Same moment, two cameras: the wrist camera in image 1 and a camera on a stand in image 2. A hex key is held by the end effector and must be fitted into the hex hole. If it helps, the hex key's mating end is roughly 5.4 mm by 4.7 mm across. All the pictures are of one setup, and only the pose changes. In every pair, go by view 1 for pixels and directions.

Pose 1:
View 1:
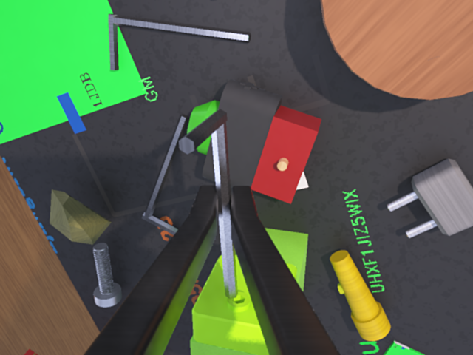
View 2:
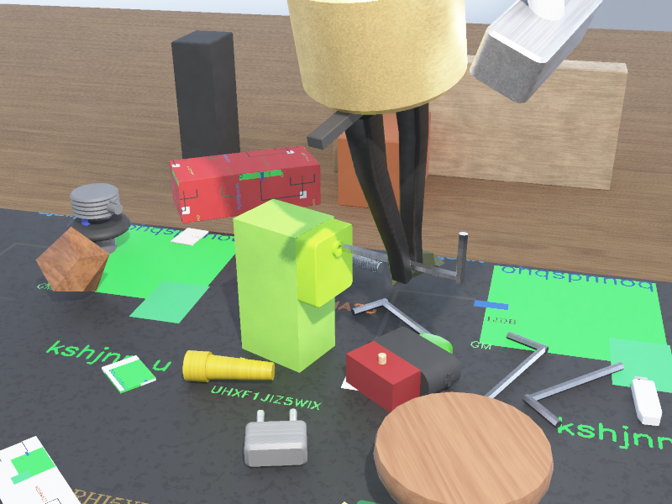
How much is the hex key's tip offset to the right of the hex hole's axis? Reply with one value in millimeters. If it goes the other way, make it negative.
-3.0

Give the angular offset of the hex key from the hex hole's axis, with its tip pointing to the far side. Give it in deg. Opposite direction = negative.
0

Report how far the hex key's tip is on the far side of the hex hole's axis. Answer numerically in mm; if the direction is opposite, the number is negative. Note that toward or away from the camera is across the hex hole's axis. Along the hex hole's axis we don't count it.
0.8
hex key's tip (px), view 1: (231, 295)

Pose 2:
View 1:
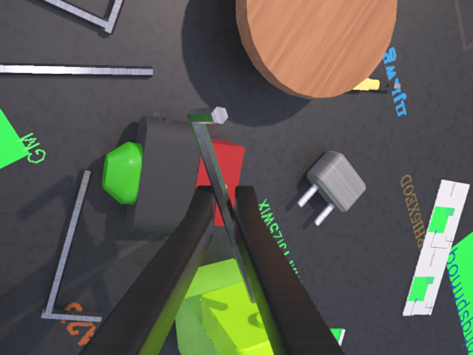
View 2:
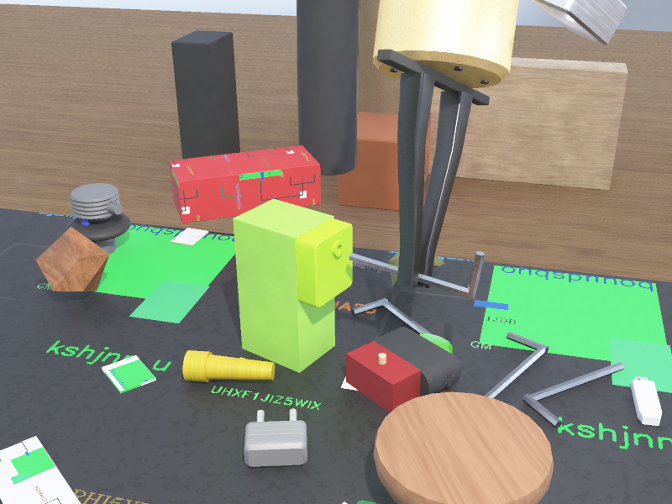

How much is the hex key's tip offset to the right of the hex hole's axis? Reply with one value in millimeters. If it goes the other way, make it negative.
-4.7

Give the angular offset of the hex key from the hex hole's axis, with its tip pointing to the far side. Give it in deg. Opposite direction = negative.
-1

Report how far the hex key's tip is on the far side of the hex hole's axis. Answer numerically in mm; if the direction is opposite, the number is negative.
2.9
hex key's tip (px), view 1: (256, 300)
